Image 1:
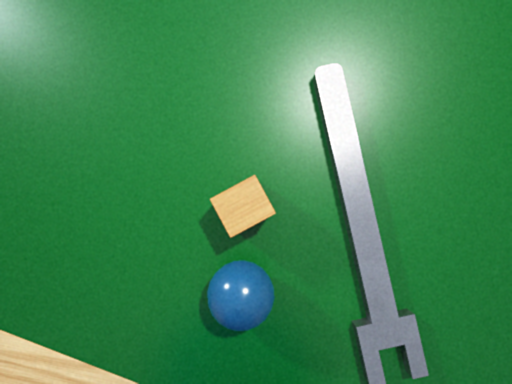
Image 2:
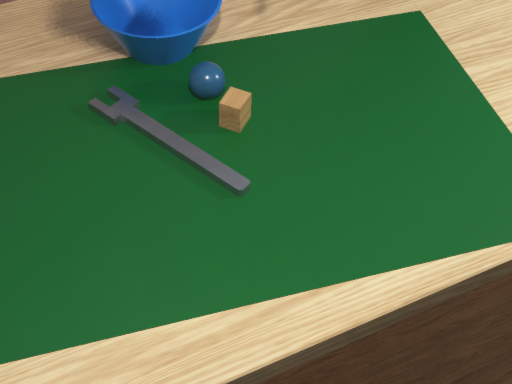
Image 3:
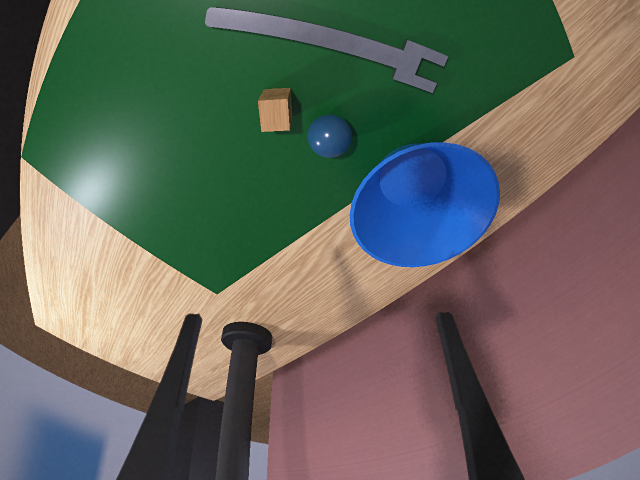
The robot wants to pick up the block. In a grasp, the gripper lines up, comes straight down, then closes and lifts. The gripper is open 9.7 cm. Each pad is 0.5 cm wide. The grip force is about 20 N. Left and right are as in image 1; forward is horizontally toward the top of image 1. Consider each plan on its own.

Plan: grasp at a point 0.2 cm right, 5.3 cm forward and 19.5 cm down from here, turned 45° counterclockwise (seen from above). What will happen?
A finger catches its edge, and pushes it aside.

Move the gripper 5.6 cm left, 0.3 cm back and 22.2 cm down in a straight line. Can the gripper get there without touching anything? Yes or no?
No

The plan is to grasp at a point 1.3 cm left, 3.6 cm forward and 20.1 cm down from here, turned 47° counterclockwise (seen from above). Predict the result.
It slips out as the fingers close.
